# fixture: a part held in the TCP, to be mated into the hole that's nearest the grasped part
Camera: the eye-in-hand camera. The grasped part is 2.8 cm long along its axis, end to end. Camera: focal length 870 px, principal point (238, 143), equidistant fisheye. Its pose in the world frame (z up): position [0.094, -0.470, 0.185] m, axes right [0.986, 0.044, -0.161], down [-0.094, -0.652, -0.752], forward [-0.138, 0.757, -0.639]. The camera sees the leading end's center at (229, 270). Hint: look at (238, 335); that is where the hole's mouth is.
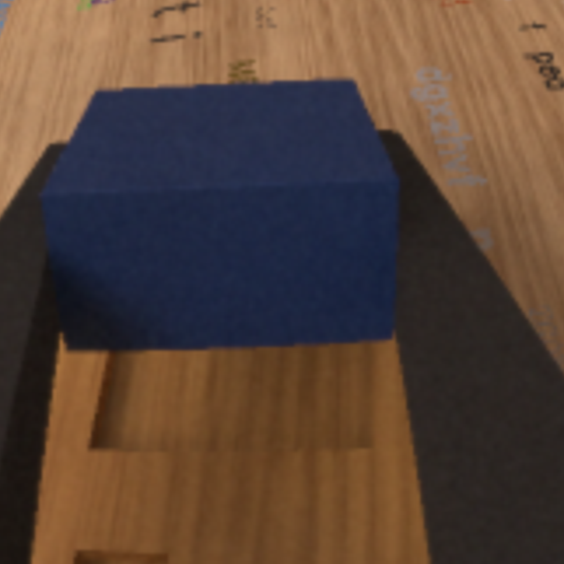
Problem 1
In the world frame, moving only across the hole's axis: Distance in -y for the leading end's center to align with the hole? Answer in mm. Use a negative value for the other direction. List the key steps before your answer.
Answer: Move right ≈ -1.7 mm, along [0.97, 0.24, 0.00]
Move away from the camera ≈ 1.4 mm, along [-0.24, 0.97, 0.00]
y: -1.7 × 0.24 + 1.4 × 0.97 = 1.0 mm
Answer: -1.0
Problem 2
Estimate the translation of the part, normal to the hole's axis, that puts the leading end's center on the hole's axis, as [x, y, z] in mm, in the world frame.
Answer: [-2.0, 1.0, 0.0]
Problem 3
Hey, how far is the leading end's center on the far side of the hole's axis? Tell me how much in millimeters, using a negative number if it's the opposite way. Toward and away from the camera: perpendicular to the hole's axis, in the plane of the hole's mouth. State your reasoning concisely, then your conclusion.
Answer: Leading end at (229, 270), hole at (238, 335)
Gap along the axis ≈ 21.2 mm
Pushed straight in, it lands at (247, 339)
Its miss has a component of 5.6 px toward the camera
Scale that way ≈ 3.9 px/mm
Offset = 5.6 / 3.9 = 1.4 mm
Answer: -1.4
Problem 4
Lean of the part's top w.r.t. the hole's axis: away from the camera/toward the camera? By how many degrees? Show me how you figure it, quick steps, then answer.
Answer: If it were straight, the part would be seen about 42° from end-on
It's seen about 61° from end-on
Its top leans 61 - 42 = 19° away from the camera, so its leading end points toward the camera
Answer: Away, 19 deg
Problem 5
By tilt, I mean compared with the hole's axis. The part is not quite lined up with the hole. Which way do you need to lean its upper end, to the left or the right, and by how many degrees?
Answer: To the left, 10°
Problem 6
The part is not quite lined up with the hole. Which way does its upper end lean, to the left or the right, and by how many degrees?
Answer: To the right, 10°
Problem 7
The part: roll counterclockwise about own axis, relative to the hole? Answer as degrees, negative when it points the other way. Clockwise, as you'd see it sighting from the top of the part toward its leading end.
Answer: 7
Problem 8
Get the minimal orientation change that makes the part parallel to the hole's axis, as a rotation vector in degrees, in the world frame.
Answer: [20, -5, 0]
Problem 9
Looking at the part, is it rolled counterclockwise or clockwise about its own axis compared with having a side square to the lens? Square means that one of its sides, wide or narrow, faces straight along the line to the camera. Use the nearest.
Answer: Clockwise
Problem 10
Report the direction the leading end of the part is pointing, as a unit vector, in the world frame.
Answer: [-0.09, -0.35, -0.93]
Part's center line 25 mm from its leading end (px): (222, 142)
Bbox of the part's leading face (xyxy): [65, 206, 393, 353]
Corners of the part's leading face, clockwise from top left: (108, 216), (354, 206), (393, 341), (65, 353)
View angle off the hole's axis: 38 deg
